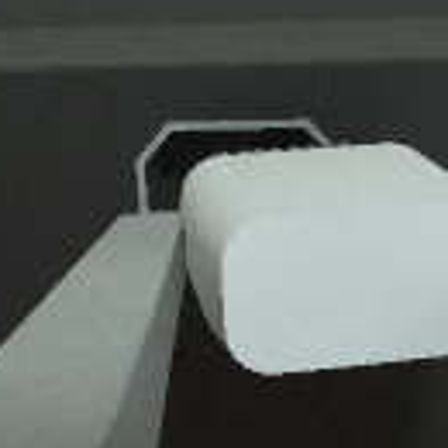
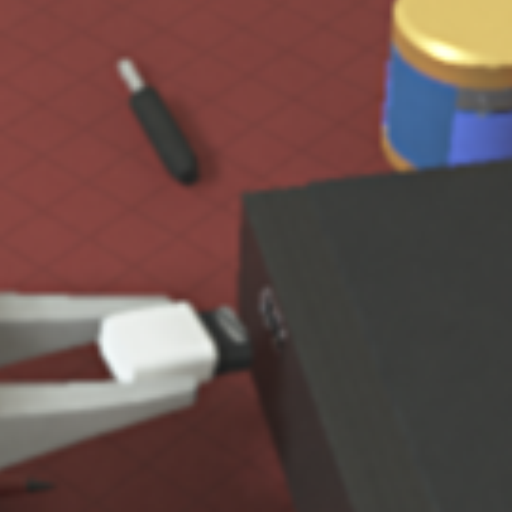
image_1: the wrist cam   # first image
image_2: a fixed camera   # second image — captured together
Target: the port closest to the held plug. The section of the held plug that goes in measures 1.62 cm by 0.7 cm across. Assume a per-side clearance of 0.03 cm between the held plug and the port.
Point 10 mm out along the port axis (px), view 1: [232, 211]
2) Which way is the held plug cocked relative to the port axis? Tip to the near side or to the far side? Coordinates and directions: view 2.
Far side
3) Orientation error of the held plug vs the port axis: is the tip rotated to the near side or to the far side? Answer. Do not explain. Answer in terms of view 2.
Far side
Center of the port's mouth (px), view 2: [273, 322]
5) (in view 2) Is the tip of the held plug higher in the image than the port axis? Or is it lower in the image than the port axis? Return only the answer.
Lower
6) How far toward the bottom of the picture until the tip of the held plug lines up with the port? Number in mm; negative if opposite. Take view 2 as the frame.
-2
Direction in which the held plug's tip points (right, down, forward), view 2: [0.92, -0.14, 0.37]
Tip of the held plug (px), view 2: [237, 335]
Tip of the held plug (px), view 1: [284, 190]
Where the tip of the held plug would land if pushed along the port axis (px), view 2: [278, 329]
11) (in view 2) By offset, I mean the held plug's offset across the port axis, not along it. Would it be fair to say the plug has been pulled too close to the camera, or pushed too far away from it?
pulled
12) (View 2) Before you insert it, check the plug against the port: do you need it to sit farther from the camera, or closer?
Farther
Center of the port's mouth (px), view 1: [239, 170]
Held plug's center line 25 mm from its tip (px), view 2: [133, 352]
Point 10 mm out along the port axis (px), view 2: [229, 327]
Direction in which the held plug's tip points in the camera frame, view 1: [-0.19, -0.11, 0.98]
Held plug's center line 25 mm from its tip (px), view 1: [352, 270]
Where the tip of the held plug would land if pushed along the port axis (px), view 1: [287, 153]
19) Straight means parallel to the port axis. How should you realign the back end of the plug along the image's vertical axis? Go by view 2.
Tilt it up
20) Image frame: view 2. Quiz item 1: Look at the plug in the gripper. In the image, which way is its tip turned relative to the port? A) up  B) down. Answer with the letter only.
A
